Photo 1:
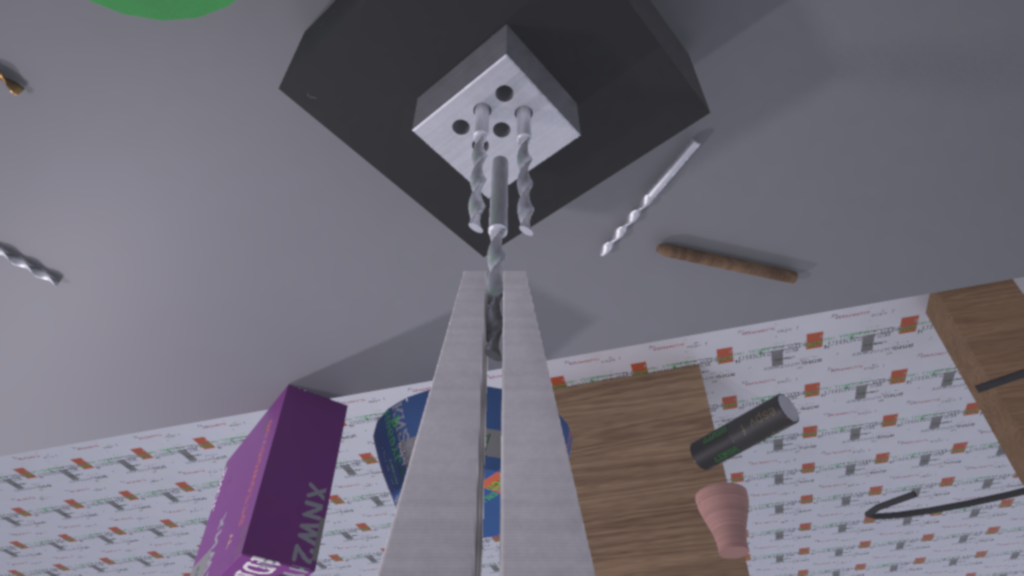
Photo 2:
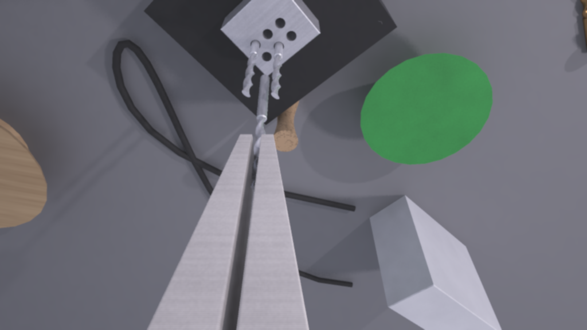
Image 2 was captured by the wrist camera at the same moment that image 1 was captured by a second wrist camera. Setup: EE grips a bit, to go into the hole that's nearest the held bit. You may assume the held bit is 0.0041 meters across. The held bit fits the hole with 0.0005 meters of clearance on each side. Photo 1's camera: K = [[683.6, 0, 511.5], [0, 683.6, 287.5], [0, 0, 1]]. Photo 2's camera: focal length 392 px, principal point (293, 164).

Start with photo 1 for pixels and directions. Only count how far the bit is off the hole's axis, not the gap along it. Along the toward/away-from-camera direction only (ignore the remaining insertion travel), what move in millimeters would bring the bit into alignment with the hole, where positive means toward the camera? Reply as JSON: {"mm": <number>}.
{"mm": 2.5}
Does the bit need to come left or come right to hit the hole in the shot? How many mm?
Right, 0.8 mm
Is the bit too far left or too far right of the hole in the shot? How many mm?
Left, 0.8 mm
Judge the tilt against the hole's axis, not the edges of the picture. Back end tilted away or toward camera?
toward
